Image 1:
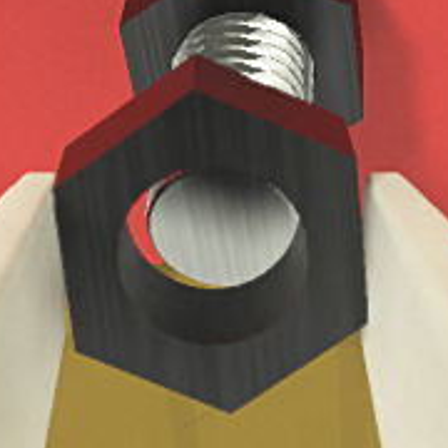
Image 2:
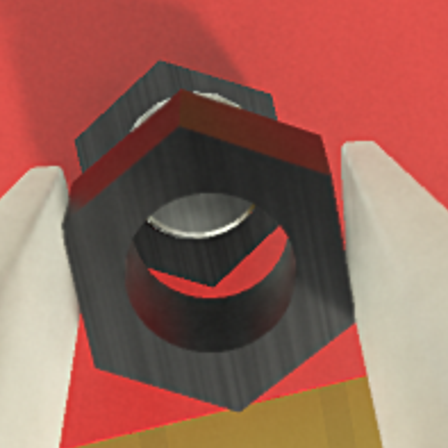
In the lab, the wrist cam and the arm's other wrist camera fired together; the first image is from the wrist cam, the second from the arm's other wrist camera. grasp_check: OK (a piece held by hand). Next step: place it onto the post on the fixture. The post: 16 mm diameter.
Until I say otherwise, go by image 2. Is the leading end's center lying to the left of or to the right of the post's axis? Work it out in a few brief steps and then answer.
Leading end at [210, 225], post at [196, 165]
Gap along the axis ≈ 4.8 mm
Pushed straight on, it lands at [207, 225]
Its miss has a component of 11.2 px right
Scale that way ≈ 9.39 px/mm
Offset = 11.2 / 9.39 = 1.2 mm
Final answer: Right
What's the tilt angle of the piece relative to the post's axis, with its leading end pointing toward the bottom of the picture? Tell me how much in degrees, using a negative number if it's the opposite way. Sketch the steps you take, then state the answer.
Leading end at [210, 225]
10 mm back along its center line: [210, 260]
If it were straight, that would be at [215, 225]
The difference has a component of 35.2 px toward the bottom of the picture
At about 10.4 px/mm, that's 35.2 / 10.4 = 3.4 mm
Its rear end leans asin(3.4 / 10) = 20° that way, so its leading end points toward the top of the picture
Final answer: -20
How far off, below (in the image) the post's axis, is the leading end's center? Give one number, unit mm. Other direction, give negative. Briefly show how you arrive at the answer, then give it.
Leading end at [210, 225], post at [196, 165]
Gap along the axis ≈ 4.8 mm
Pushed straight on, it lands at [207, 225]
Its miss has a component of 60.0 px toward the bottom of the picture
Scale that way ≈ 9.4 px/mm
Offset = 60.0 / 9.4 = 6.4 mm
Final answer: 6.4
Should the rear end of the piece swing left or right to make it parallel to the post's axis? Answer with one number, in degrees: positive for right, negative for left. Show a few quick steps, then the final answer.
Leading end at [210, 225]
10 mm back along its center line: [210, 260]
If it were straight, that would be at [215, 225]
The difference has a component of 5.1 px left
At about 10.38 px/mm, that's 5.1 / 10.38 = 0.5 mm
Its rear end leans asin(0.5 / 10) = 3° that way, so its leading end points right
Final answer: 3
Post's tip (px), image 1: [223, 230]
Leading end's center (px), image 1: [212, 207]
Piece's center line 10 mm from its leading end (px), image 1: [212, 243]
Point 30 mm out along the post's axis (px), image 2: [212, 151]
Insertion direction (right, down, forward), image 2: [-0.05, -0.01, 1.00]
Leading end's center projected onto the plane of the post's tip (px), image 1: [216, 176]
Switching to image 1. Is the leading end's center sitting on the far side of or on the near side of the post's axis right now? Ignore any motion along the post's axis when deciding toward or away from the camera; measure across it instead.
Near side
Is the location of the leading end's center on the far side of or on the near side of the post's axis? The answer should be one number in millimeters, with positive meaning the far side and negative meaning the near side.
-6.4
